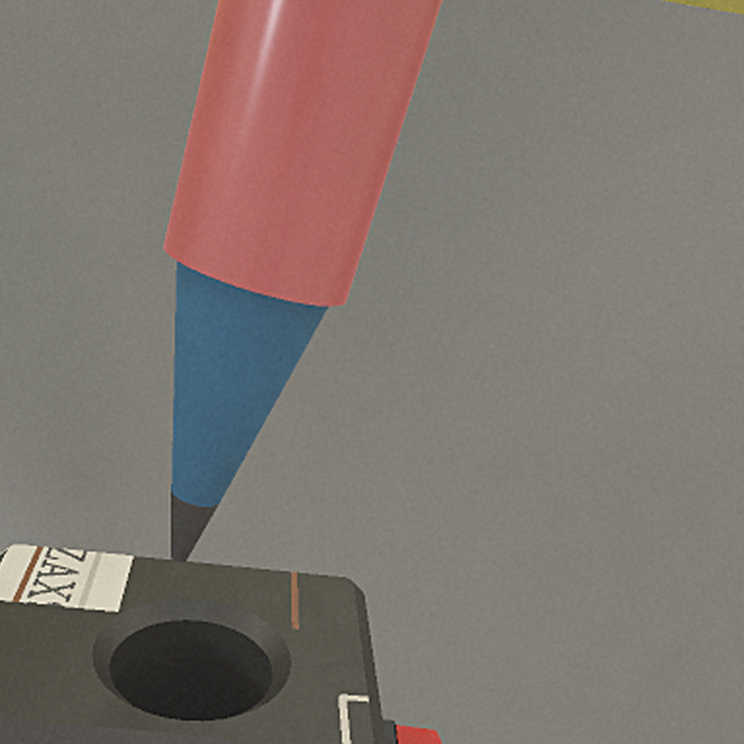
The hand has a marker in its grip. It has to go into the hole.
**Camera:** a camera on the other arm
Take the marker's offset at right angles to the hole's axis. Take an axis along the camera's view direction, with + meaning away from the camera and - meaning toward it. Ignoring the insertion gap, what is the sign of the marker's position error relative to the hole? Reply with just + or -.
+
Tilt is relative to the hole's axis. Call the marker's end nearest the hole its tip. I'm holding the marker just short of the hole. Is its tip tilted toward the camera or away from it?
Toward the camera.
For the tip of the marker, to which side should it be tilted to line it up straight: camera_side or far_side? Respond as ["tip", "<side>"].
["tip", "far_side"]
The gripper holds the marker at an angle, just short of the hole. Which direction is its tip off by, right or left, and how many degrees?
Left, 10 degrees
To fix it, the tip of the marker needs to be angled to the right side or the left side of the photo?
It needs to be angled to the right side.
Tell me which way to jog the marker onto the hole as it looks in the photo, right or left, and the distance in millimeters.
Right, 3 millimeters
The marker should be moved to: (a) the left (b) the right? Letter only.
b
